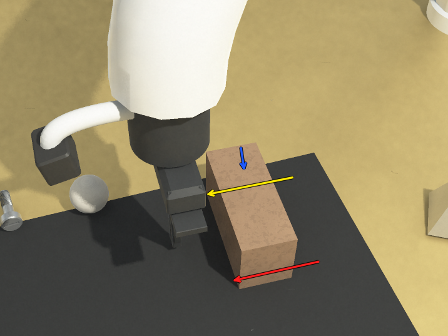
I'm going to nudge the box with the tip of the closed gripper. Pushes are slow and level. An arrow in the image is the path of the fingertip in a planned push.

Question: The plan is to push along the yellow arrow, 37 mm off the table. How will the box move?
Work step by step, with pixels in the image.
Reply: The push goes from (292, 177) to (208, 194).
In the image, it goes mostly left.
The center of mass is at (247, 213). Projected to the push's height, it's at (248, 205).
The push's line passes above the center of mass.
Pushing left, above the center of mass, turns it counterclockwise.
Answer: It slides, and turns counterclockwise by about 50° (seen from above).
